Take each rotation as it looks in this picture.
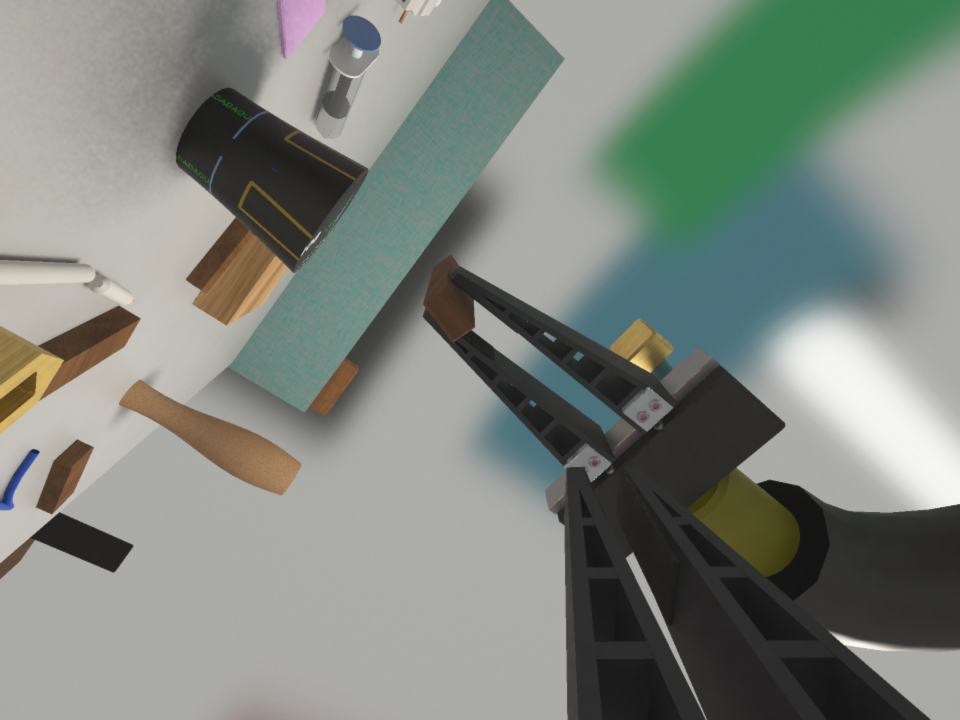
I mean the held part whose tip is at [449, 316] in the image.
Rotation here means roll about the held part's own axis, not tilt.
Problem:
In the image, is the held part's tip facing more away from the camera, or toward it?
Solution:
Toward

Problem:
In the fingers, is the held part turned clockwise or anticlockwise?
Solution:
Clockwise

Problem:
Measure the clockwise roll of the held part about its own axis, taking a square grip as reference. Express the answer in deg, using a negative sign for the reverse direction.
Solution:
16
